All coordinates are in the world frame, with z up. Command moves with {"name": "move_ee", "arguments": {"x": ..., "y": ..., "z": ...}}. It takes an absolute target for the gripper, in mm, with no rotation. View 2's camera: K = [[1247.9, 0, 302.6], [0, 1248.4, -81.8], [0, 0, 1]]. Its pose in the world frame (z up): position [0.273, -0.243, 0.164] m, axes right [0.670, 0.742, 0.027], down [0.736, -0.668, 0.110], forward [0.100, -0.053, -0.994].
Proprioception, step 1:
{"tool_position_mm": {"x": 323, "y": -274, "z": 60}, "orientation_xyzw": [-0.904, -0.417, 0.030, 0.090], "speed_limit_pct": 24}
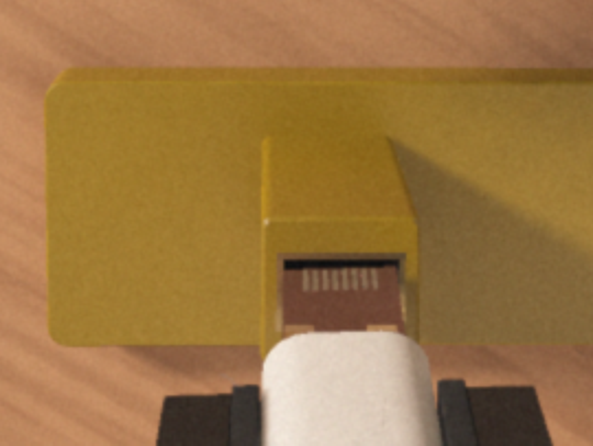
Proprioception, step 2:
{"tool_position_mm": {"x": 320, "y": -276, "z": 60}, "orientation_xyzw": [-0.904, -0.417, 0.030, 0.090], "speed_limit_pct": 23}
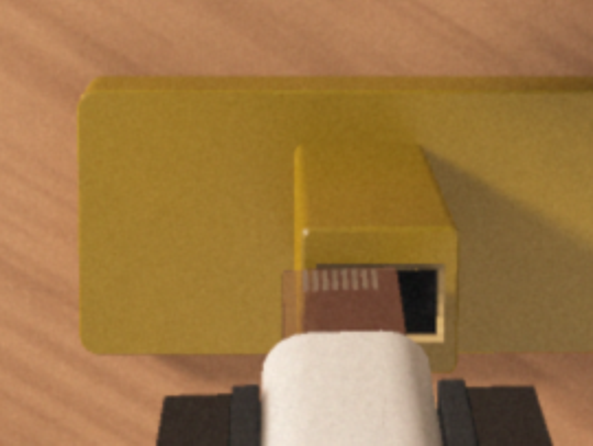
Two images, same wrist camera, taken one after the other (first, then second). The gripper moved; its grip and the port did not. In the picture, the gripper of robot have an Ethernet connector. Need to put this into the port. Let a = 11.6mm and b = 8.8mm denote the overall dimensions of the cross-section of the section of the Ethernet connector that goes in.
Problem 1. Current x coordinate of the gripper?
320
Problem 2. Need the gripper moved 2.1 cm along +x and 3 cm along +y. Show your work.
Now at {"x": 320, "y": -276, "z": 60}
Move by {"x": 21, "y": 30, "z": 0}
x: 320 + 21 = 341
y: -276 + 30 = -246
z: 60 + 0 = 60
Final answer: {"name": "move_ee", "arguments": {"x": 341, "y": -246, "z": 60}}
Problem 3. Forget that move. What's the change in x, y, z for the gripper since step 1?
{"x": -3, "y": -2, "z": 0}
